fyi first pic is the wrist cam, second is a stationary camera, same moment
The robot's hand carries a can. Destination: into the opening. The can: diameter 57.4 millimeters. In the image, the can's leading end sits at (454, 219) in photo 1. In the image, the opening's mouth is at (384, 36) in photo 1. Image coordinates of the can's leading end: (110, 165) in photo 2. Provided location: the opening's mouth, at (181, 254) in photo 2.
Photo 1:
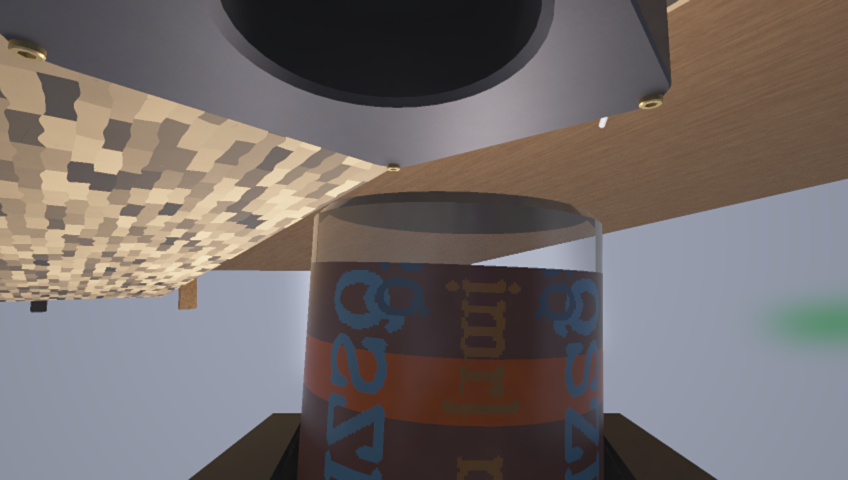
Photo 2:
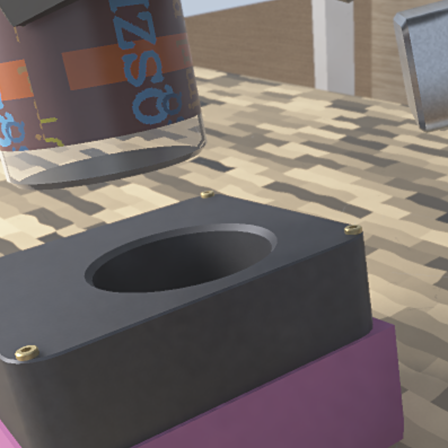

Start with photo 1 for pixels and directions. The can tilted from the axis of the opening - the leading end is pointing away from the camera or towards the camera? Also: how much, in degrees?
0°

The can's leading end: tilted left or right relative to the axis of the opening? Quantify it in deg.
right, 2°

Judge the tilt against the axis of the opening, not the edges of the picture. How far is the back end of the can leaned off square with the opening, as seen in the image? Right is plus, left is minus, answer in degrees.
-2°

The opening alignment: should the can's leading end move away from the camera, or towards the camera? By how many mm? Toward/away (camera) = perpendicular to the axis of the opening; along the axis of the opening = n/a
towards, 11.0 mm
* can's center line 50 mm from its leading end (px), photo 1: (446, 466)
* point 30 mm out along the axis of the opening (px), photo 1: (382, 189)
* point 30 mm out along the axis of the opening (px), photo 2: (161, 162)
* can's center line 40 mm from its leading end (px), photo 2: (75, 18)
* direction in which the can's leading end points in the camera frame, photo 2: [0.15, 0.92, 0.36]
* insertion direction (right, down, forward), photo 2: [0.15, 0.91, 0.39]
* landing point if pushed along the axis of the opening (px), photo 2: (136, 274)
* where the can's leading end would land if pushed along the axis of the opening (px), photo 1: (454, 68)
